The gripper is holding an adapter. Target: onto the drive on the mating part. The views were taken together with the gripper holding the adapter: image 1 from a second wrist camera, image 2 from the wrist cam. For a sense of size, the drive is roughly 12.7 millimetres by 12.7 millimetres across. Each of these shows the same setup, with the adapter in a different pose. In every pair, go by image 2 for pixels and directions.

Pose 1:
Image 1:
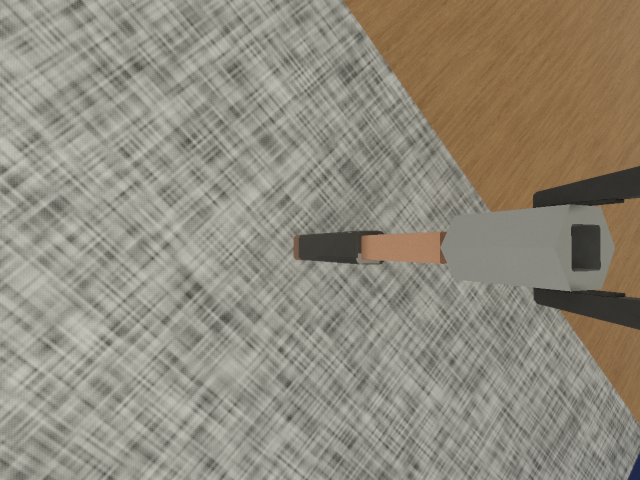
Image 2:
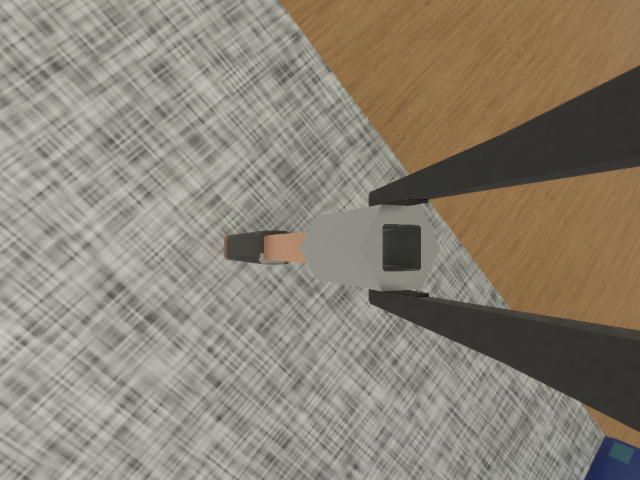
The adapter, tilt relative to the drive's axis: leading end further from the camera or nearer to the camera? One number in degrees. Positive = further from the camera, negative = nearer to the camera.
0

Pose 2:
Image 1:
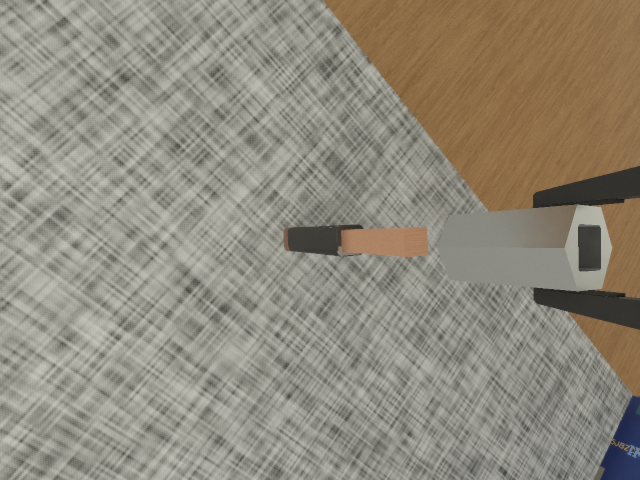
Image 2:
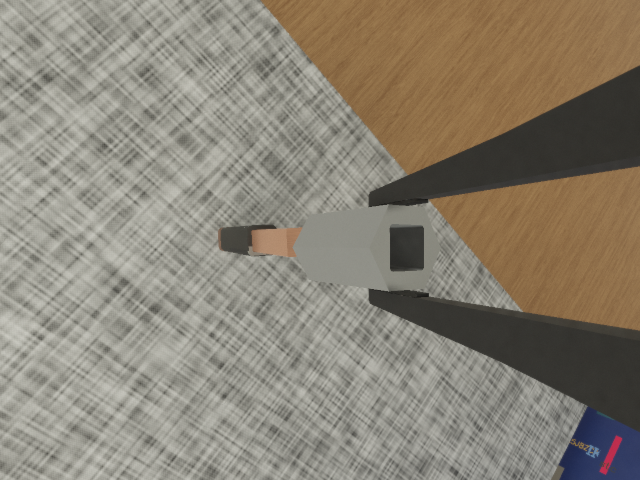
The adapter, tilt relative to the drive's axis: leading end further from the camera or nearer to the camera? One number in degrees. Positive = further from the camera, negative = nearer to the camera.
-7

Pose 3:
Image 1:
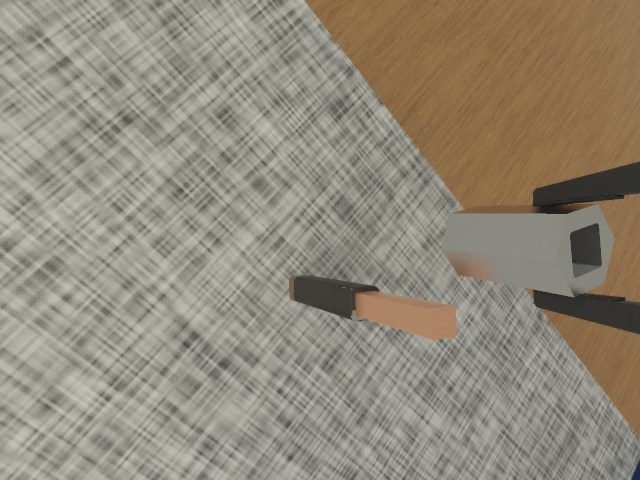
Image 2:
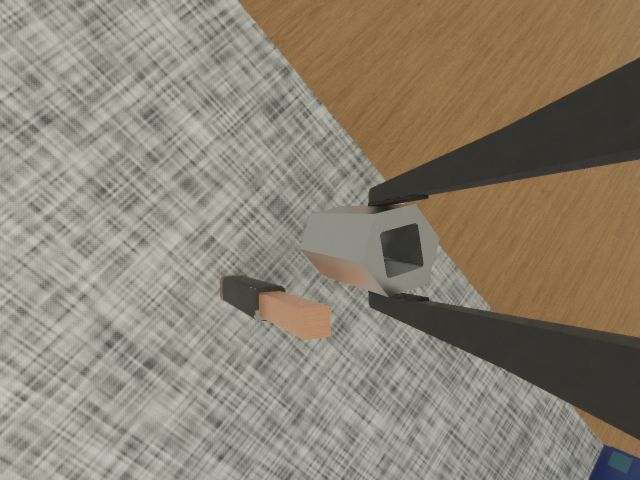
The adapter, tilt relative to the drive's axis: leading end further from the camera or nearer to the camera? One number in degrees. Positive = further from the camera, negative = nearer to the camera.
-1

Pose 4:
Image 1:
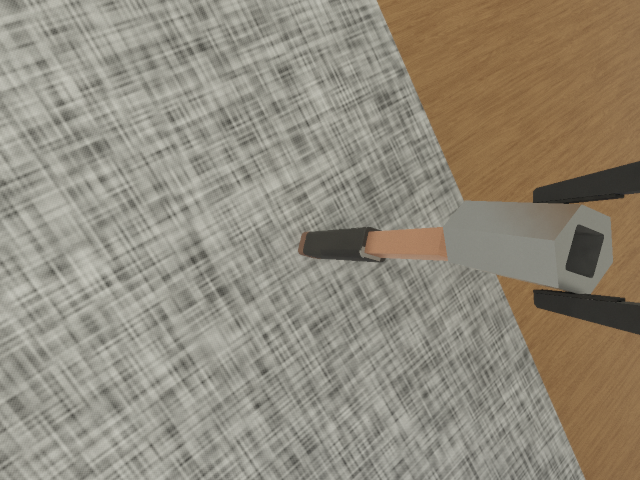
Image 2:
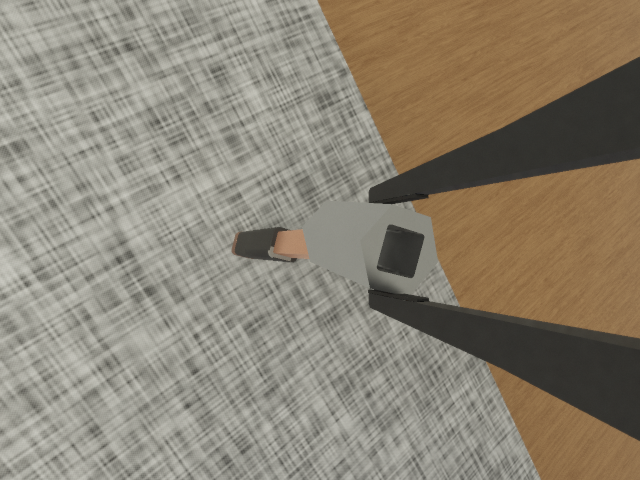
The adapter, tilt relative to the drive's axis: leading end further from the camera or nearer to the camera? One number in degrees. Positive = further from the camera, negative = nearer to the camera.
2

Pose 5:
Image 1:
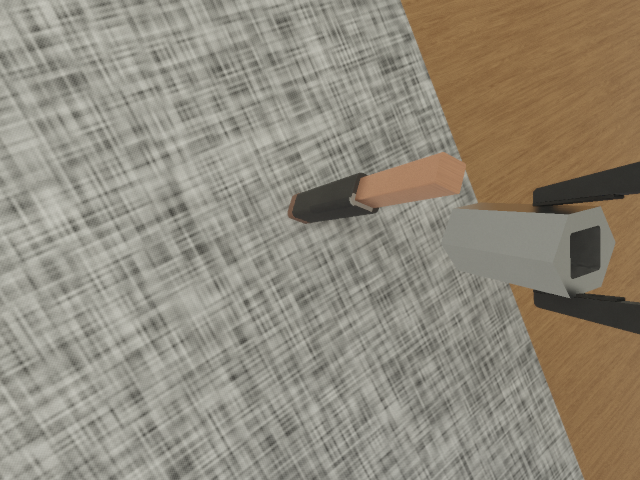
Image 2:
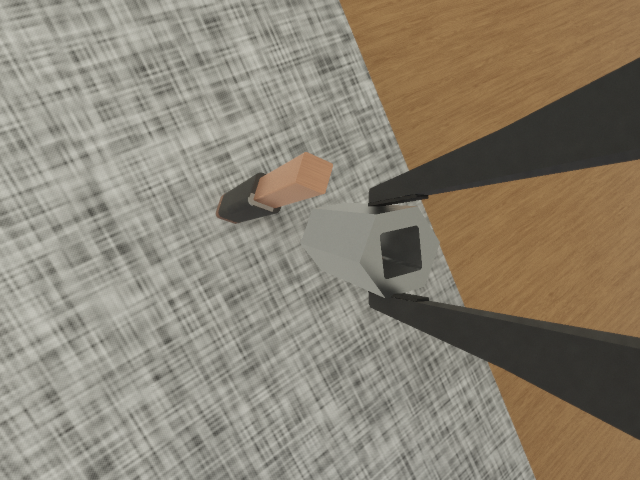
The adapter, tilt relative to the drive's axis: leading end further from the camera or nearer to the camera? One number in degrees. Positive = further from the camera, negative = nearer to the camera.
2
